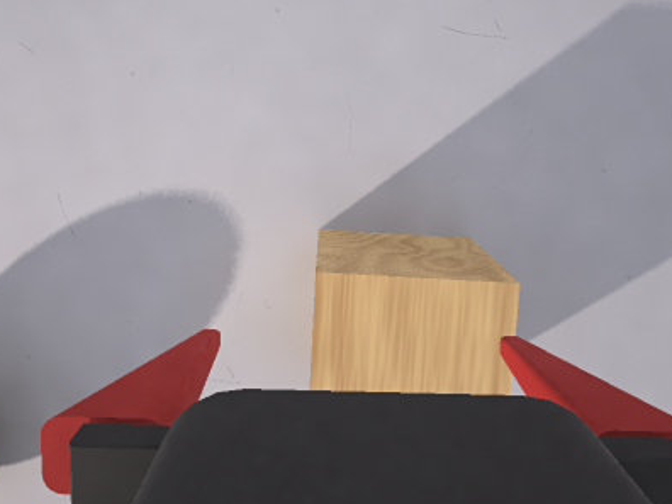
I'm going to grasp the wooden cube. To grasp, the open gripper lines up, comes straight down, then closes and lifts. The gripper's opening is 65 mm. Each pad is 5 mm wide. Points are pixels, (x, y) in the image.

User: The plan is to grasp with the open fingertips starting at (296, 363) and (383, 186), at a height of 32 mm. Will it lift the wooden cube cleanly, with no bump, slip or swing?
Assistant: No.
